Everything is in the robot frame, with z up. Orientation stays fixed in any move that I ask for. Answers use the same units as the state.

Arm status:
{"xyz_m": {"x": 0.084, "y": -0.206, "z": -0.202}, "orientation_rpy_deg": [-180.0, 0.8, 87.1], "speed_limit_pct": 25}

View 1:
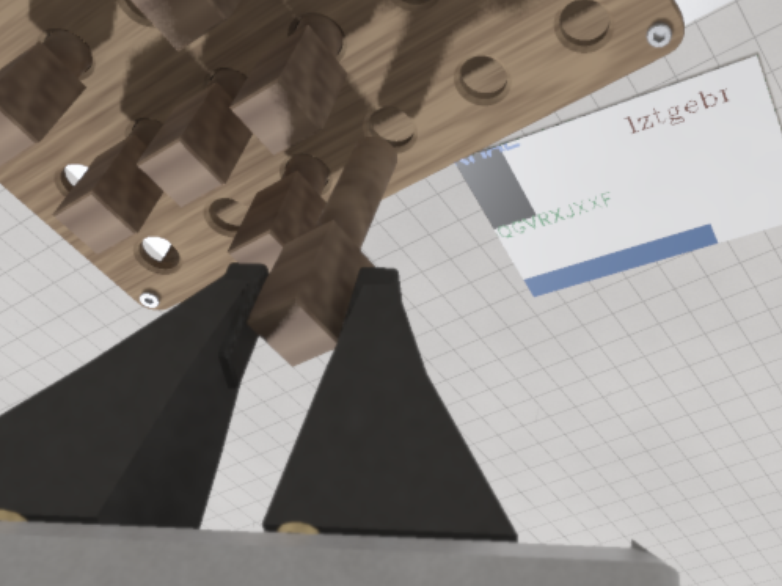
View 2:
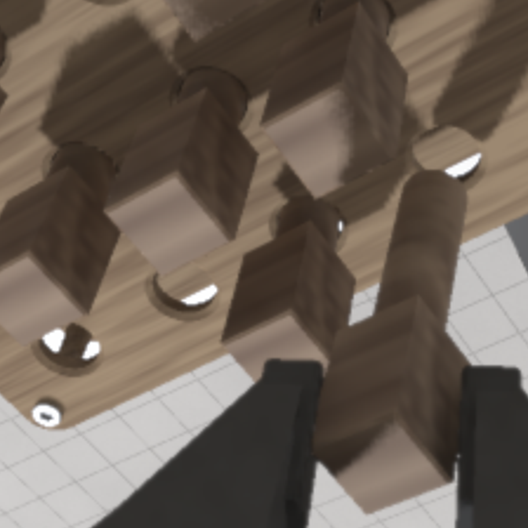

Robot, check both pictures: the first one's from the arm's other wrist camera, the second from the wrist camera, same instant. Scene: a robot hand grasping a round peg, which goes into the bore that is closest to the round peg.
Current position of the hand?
{"x": 0.084, "y": -0.206, "z": -0.202}
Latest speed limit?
25%
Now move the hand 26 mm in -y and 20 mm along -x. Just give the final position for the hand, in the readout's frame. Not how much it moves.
{"x": 0.064, "y": -0.232, "z": -0.202}
